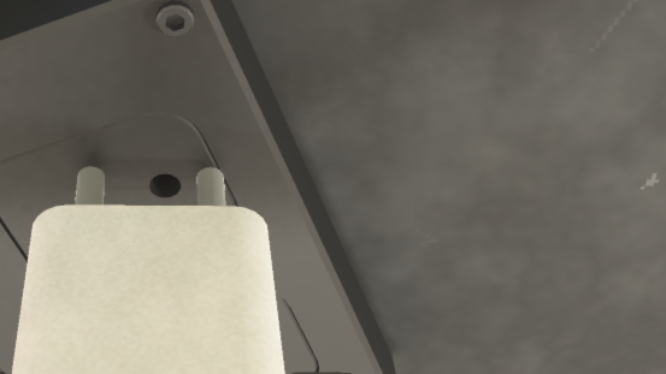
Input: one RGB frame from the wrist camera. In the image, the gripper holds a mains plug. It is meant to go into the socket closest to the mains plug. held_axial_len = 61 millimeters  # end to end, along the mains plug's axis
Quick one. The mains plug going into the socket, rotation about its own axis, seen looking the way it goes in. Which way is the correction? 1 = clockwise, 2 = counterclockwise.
2
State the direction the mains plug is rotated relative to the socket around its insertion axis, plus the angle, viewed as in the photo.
clockwise, 23°
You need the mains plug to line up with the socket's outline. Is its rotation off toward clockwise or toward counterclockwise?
It's off toward clockwise.
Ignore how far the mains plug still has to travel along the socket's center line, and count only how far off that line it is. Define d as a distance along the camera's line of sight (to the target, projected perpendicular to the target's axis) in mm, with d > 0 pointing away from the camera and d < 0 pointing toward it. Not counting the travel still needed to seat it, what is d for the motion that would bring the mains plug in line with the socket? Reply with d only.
7
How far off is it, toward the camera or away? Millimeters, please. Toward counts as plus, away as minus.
+7 mm
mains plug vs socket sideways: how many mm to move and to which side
6 mm, left
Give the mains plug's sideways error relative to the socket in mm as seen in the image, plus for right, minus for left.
+6 mm
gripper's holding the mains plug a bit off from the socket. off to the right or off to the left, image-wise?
to the right
